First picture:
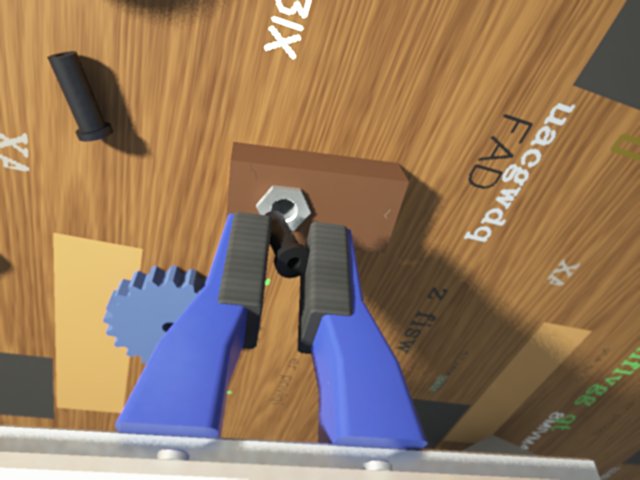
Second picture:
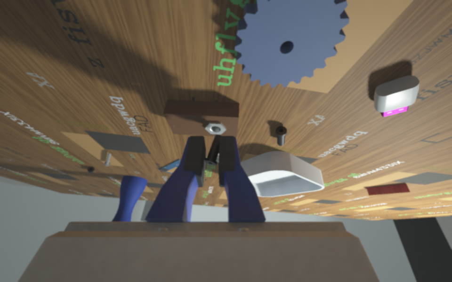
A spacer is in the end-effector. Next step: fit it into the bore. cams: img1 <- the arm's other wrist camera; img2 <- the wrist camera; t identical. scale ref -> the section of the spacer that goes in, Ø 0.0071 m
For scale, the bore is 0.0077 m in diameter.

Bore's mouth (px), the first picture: (283, 210)
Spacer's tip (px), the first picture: (272, 221)
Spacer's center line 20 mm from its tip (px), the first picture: (292, 259)
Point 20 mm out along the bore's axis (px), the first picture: (286, 249)
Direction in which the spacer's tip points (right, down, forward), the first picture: [-0.34, -0.52, 0.78]
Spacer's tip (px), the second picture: (219, 136)
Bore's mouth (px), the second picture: (215, 129)
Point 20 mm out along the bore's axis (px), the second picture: (213, 152)
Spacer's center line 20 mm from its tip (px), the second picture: (210, 160)
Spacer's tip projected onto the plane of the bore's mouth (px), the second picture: (220, 129)
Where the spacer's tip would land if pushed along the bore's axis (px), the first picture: (272, 209)

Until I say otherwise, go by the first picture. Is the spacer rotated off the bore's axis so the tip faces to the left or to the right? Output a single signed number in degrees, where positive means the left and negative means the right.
+14

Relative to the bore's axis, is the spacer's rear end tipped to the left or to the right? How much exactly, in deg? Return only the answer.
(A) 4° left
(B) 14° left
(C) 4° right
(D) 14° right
D

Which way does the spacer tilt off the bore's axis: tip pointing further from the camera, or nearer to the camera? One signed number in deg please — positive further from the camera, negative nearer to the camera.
+2

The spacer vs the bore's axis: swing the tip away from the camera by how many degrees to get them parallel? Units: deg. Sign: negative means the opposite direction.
-2

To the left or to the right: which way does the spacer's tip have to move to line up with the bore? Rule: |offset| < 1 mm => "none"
Right

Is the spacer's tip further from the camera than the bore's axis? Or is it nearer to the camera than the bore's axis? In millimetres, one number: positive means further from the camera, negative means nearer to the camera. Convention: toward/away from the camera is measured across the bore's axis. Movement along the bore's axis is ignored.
-0.5
